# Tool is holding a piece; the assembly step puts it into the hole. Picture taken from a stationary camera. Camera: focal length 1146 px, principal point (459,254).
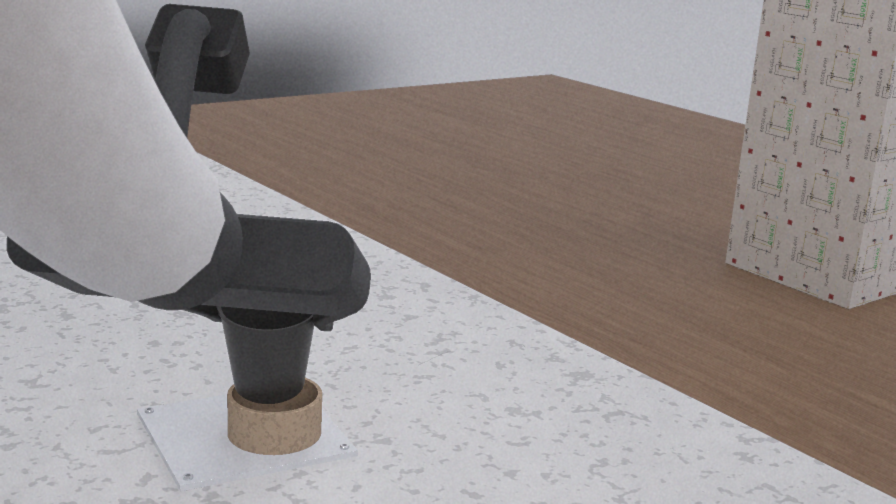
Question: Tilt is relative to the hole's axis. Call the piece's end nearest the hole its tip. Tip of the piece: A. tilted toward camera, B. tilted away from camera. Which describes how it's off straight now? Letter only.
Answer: B
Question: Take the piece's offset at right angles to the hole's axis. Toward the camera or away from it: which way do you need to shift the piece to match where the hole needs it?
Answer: Toward
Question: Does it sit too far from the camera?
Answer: Yes.
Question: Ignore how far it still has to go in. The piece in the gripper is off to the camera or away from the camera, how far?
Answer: Away from the camera, 4.1 mm.
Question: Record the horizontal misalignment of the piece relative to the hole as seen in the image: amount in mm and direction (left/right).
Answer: 3.1 mm left
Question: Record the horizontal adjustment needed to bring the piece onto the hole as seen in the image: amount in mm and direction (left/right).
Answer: 3.1 mm right
